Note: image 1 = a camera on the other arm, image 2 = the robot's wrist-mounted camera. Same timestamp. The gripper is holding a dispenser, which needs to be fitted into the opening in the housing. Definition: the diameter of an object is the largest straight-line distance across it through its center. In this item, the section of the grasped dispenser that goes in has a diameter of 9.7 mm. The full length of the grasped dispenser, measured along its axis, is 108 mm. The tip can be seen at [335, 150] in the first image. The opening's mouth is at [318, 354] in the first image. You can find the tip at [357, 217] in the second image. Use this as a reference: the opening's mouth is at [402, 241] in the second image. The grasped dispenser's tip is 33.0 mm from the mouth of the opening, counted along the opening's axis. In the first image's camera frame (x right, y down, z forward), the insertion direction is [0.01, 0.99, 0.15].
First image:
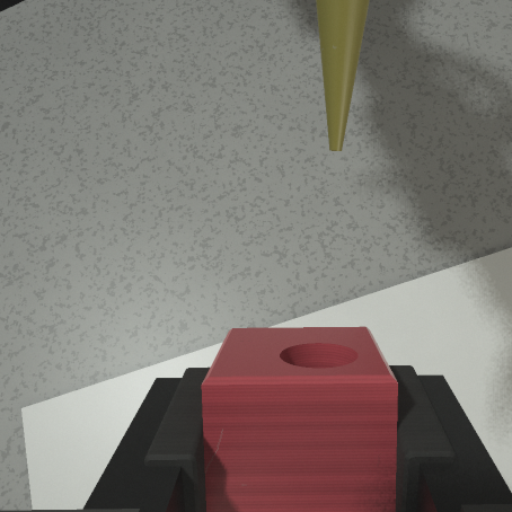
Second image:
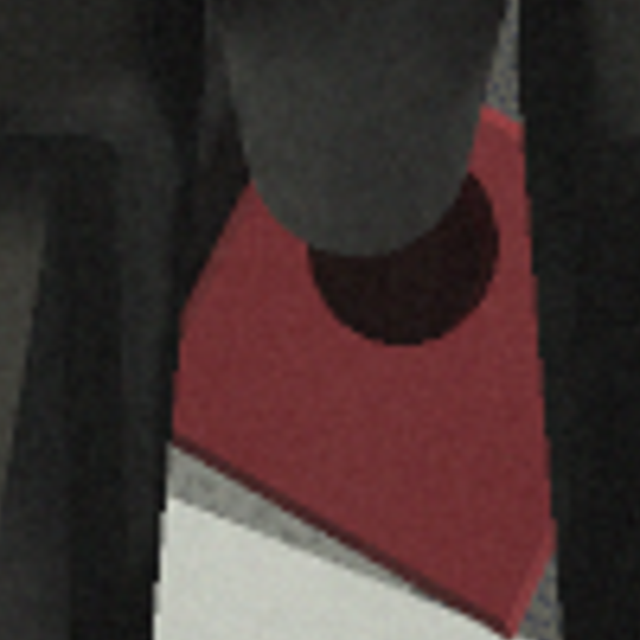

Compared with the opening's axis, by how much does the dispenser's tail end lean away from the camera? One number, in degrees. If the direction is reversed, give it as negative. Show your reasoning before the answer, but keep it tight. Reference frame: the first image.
Tip at [335, 150]
10 mm back along its center line: [338, 84]
If it were straight, that would be at [335, 84]
The difference has a component of 1.0 px towards the camera
At about 1.41 px/mm, that's 1.0 / 1.41 = 0.7 mm
Its tail end leans asin(0.7 / 10) = 4° that way, so its tip points away from the camera
Answer: -4
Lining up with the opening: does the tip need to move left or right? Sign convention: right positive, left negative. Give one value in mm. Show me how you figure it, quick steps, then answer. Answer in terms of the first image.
Tip at [335, 150], opening at [318, 354]
Gap along the axis ≈ 33.0 mm
Pushed straight in, it lands at [335, 351]
Its miss has a component of 16.5 px right
Scale that way ≈ 5.99 px/mm
Offset = 16.5 / 5.99 = 2.8 mm
Answer: -2.8
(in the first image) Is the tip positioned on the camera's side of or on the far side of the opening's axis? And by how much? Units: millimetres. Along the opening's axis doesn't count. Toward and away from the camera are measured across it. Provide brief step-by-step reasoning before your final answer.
Tip at [335, 150], opening at [318, 354]
Gap along the axis ≈ 33.0 mm
Pushed straight in, it lands at [335, 351]
Its miss has a component of 3.1 px away from the camera
Scale that way ≈ 1.88 px/mm
Offset = 3.1 / 1.88 = 1.6 mm
Answer: 1.6 mm to the far side
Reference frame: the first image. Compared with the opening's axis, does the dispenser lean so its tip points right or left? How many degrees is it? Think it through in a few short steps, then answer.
Tip at [335, 150]
10 mm back along its center line: [338, 84]
If it were straight, that would be at [335, 84]
The difference has a component of 2.8 px right
At about 6.48 px/mm, that's 2.8 / 6.48 = 0.4 mm
Its tail end leans asin(0.4 / 10) = 2° that way, so its tip points left
Answer: 2° left
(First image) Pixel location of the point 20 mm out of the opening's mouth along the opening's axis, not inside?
[318, 233]
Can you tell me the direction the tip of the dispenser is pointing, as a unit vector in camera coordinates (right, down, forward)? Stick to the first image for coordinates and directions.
[-0.03, 0.97, 0.22]
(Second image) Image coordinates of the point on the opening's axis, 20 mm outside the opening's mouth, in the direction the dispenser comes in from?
[408, 228]
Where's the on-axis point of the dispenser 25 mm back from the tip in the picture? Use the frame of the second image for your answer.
[358, 148]
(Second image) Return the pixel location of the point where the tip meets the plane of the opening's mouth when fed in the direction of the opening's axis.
[355, 241]
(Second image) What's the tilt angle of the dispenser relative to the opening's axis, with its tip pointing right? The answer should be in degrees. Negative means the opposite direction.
0
